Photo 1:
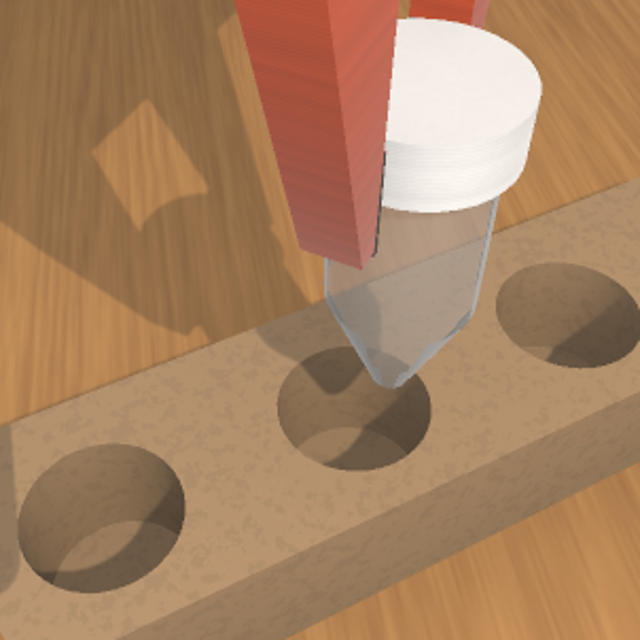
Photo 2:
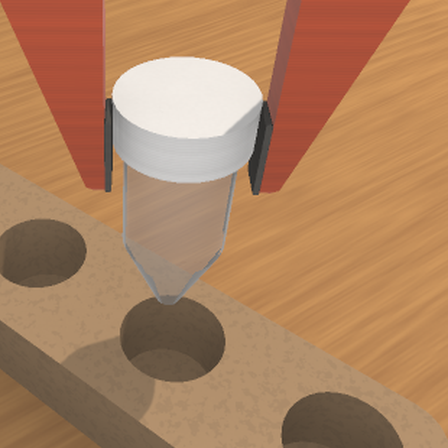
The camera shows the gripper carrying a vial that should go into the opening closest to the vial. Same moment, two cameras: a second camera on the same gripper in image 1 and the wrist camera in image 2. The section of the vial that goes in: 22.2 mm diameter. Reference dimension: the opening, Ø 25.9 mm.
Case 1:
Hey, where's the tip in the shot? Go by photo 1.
[389, 374]

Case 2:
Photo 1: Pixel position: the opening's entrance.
[353, 405]

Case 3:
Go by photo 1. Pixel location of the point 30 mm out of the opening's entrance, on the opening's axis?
[358, 279]

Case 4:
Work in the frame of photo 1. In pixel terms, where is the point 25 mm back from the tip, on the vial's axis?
[403, 262]

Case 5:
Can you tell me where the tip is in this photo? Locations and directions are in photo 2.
[167, 295]

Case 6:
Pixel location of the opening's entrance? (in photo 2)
[172, 336]

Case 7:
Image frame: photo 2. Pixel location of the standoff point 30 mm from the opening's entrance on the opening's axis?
[183, 253]

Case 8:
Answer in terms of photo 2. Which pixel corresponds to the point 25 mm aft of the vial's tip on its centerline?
[174, 219]

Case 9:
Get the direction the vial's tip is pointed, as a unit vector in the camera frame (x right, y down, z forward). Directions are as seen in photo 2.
[0.01, 0.70, 0.71]

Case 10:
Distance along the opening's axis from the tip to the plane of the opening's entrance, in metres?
0.0091 m

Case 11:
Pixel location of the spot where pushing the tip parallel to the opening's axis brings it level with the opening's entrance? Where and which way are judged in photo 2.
[164, 318]

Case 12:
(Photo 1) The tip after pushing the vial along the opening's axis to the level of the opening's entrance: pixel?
[386, 408]

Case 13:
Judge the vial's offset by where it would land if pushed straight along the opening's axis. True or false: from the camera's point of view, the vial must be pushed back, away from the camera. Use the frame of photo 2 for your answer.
False

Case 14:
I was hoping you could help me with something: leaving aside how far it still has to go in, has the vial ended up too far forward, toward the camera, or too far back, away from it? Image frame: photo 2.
back

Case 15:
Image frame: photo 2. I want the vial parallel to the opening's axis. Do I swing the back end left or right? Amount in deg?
1° right

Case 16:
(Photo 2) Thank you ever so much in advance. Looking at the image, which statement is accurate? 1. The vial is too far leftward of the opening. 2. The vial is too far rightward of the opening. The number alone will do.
1

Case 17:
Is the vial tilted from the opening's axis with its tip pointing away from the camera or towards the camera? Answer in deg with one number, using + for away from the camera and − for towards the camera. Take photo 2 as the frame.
-1

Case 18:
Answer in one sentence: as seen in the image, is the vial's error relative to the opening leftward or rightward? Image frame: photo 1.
Its error is rightward.

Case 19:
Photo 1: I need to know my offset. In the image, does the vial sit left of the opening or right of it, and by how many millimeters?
Right of it, 5.5 mm
